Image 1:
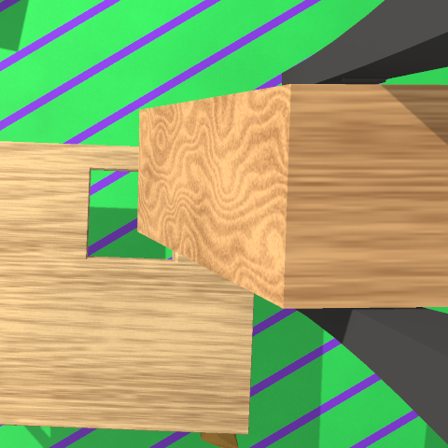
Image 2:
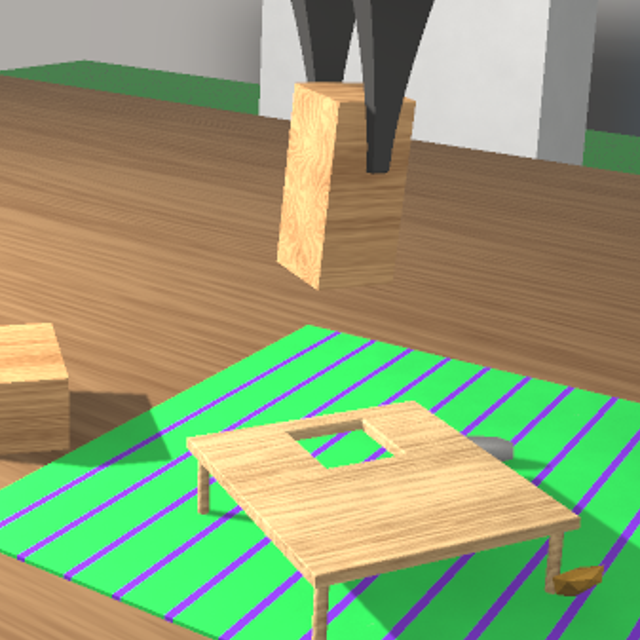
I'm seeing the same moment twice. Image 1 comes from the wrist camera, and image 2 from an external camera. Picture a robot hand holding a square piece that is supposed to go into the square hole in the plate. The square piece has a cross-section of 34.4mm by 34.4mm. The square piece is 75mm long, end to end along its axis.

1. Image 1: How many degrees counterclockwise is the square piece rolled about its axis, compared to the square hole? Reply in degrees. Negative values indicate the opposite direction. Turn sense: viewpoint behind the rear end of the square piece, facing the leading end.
+2

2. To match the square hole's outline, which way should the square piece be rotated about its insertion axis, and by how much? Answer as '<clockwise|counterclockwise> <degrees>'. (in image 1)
clockwise 2

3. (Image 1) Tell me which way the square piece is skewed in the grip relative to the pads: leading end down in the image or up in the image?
up

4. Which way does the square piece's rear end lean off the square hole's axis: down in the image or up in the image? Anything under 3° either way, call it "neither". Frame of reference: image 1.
down

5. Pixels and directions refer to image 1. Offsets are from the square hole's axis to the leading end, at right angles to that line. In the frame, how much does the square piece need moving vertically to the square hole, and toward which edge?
17 mm, toward the bottom edge

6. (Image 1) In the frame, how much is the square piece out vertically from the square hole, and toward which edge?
17 mm, toward the top edge
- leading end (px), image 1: [198, 171]
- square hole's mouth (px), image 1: [133, 215]
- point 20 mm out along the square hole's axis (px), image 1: [147, 219]
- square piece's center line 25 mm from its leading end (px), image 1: [241, 176]
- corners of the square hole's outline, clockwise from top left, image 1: [91, 169], [179, 173], [175, 261], [88, 257]
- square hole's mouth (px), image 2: [345, 442]
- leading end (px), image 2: [333, 272]
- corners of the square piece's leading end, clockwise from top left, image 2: [276, 261], [348, 255], [392, 283], [317, 290]
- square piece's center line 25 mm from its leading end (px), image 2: [340, 213]
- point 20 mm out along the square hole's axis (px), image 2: [348, 396]
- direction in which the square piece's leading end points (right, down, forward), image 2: [-0.09, 0.96, 0.28]
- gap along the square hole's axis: 67 mm
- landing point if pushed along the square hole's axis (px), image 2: [326, 425]
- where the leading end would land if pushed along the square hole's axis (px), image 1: [136, 172]
